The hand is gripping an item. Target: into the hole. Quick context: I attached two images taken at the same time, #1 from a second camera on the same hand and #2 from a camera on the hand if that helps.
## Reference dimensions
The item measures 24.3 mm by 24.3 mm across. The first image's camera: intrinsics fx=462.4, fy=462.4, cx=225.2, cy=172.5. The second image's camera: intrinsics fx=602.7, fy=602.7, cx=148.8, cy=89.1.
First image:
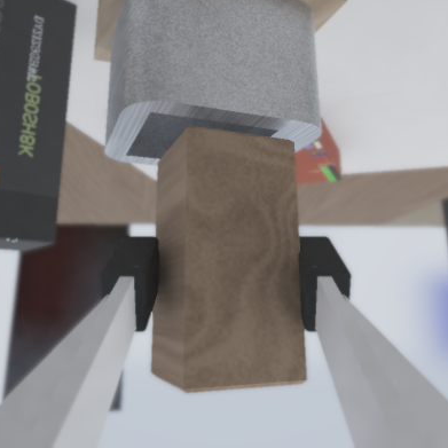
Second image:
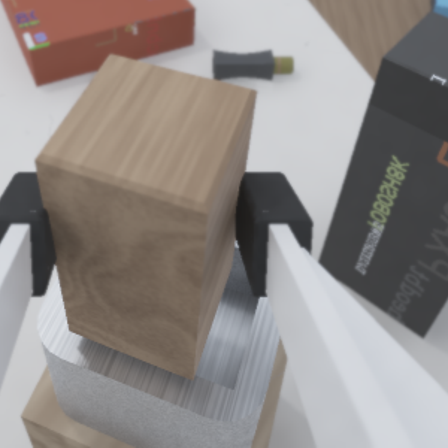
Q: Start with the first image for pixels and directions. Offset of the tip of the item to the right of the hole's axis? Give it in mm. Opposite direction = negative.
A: 5.9

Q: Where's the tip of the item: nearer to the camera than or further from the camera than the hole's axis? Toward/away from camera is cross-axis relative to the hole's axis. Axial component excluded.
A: nearer

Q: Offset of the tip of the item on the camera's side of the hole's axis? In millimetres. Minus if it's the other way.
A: 2.8

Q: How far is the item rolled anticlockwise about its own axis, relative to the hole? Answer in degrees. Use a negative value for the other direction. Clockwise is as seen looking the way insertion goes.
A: 0

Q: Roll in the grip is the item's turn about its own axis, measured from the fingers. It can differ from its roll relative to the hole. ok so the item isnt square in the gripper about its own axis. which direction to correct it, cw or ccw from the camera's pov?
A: ccw

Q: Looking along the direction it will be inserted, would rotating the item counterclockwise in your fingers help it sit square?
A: Yes
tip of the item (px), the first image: (221, 149)
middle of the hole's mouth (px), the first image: (196, 143)
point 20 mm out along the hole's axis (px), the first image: (196, 226)
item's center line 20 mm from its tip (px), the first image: (222, 235)
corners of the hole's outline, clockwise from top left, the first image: (150, 112), (279, 130), (230, 166), (125, 155)
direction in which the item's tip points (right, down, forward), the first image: [-0.01, -0.96, 0.28]
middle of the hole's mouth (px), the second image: (183, 293)
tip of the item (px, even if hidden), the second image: (153, 299)
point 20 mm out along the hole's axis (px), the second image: (186, 235)
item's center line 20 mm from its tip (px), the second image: (153, 239)
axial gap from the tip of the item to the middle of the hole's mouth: 2.4 mm
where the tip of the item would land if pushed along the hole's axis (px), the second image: (154, 305)
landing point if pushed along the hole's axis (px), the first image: (221, 139)

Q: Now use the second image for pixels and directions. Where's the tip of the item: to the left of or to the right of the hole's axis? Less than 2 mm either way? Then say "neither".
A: left

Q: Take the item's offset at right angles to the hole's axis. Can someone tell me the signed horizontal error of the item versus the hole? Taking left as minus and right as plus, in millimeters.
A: -5.8 mm
